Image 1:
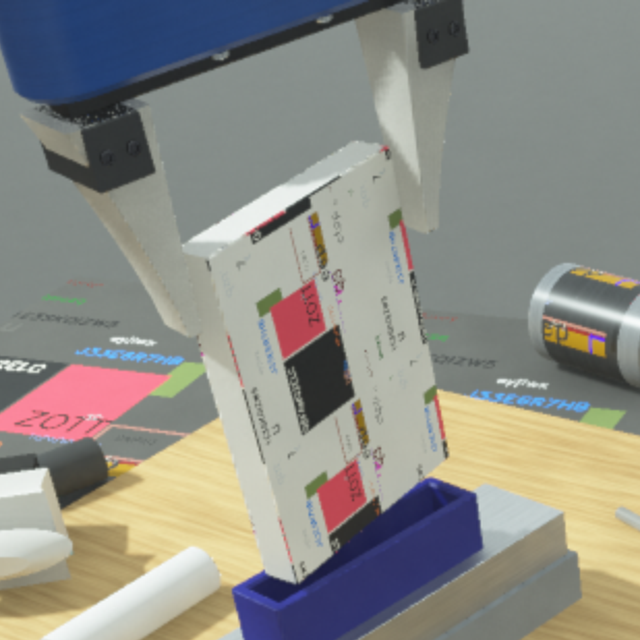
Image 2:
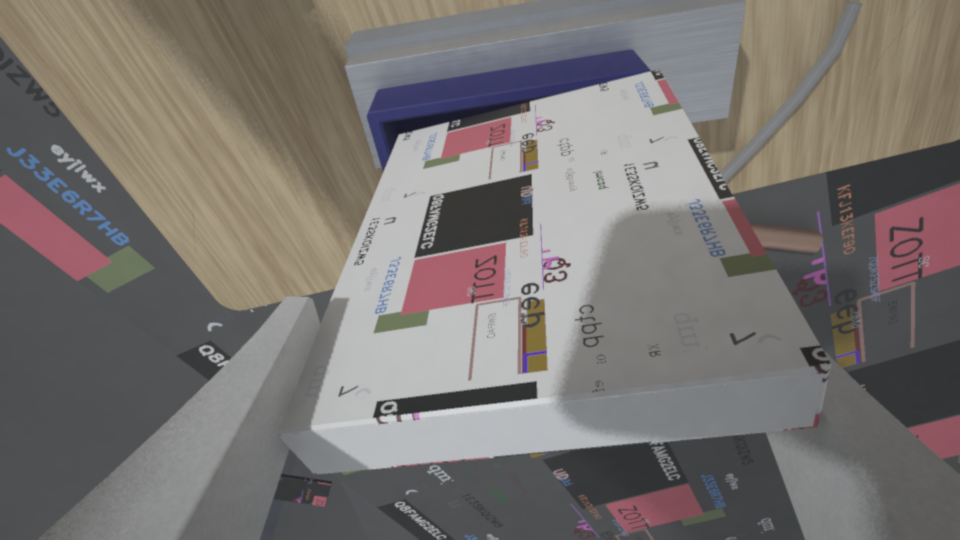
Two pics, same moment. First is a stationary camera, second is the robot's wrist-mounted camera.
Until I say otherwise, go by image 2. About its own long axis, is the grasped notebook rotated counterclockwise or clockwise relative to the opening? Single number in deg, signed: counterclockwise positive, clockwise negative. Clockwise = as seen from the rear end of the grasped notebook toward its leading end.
8
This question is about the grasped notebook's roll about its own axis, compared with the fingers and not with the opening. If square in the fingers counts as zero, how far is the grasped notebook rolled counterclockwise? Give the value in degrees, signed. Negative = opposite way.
15
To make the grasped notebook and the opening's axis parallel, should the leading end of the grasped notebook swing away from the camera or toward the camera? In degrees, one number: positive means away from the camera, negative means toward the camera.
1
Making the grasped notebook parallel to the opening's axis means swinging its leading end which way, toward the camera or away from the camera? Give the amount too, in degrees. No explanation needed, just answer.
Away, 1°
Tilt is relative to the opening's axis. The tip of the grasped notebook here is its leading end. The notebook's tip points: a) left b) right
b
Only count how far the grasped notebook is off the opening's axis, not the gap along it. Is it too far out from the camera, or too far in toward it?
Too far in toward the camera, 2.6 mm.
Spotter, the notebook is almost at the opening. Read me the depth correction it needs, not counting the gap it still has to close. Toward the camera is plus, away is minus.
-2.6 mm
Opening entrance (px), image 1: [358, 539]
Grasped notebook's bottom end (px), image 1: [361, 513]
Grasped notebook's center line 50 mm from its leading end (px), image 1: [329, 382]
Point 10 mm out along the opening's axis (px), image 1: [353, 513]
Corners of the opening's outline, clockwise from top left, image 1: [248, 586], [429, 483], [460, 495], [279, 601]
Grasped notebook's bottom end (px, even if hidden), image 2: [526, 124]
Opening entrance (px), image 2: [509, 127]
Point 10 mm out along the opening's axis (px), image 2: [511, 139]
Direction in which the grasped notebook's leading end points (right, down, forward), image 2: [0.06, -0.64, 0.76]
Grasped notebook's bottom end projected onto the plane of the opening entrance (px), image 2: [525, 116]
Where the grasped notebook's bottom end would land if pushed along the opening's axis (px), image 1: [364, 530]
